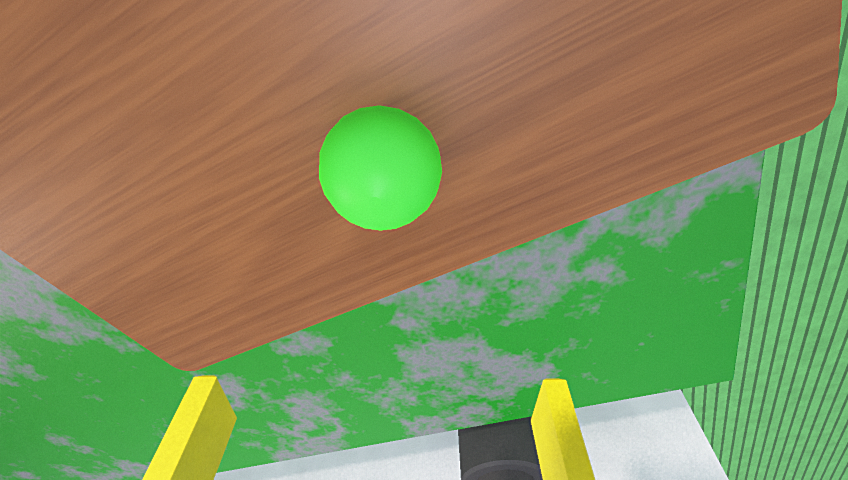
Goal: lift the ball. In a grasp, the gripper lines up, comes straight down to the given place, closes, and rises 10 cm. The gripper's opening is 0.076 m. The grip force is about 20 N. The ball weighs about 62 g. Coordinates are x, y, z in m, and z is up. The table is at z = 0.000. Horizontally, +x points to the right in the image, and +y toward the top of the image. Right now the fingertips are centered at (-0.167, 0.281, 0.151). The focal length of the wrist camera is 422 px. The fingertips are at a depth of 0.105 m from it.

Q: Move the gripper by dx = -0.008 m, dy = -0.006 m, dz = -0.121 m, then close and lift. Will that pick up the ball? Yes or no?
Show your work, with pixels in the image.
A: Open fingertips: (308, 175) and (466, 176)
Their height above the table: 0.031 m
Way in: clear.
The fingers overlap it by 0.028 m from their tips.
Width at the pads: 0.058 m
Once gripped, the pads press on it about 10° from head-on.
Weight: about 62 g
Center of mass: (381, 169), 0.003 m horizontally from the middle of where it's gripped
The pads can hold that.
Answer: Yes

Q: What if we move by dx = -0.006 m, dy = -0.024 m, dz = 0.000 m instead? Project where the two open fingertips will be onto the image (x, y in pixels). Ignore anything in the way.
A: (232, 442) and (500, 444)

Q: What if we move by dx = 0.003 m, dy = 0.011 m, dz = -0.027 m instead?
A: (265, 287) and (534, 289)
